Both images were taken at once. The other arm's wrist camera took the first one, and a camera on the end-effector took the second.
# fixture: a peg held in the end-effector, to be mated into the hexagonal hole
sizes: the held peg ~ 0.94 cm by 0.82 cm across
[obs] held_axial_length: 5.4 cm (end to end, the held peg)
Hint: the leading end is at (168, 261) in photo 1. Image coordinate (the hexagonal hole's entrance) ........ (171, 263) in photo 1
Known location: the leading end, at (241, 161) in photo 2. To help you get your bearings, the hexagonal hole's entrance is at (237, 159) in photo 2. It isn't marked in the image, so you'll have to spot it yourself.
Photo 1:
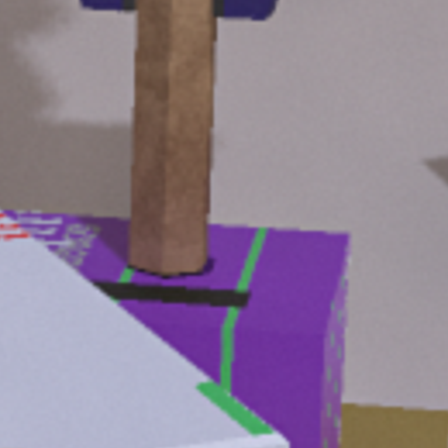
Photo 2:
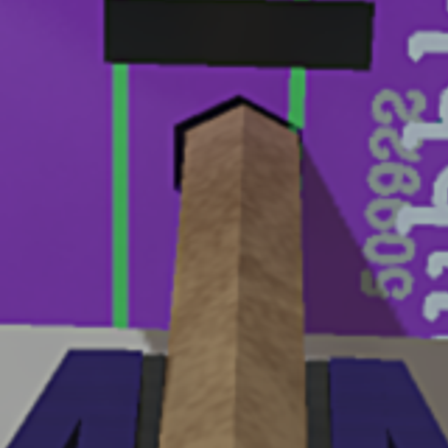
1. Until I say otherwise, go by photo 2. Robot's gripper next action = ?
It's lined up and straight, so push it straight in.

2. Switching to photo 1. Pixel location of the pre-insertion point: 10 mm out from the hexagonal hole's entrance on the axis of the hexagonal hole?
(173, 176)

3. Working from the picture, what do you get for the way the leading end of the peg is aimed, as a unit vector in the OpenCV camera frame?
[-0.03, 0.94, 0.33]

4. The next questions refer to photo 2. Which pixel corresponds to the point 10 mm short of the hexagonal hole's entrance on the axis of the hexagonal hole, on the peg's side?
(235, 231)

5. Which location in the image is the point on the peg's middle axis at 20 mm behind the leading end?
(237, 318)

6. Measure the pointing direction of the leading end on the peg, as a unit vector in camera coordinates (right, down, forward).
[0.04, -0.39, 0.92]

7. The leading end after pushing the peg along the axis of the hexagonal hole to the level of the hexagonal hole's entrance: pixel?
(241, 160)

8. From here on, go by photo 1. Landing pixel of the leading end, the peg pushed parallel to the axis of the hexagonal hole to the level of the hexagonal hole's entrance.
(168, 262)

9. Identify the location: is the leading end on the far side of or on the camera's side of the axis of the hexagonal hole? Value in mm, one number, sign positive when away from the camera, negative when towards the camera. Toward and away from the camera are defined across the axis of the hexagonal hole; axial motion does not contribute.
0.1
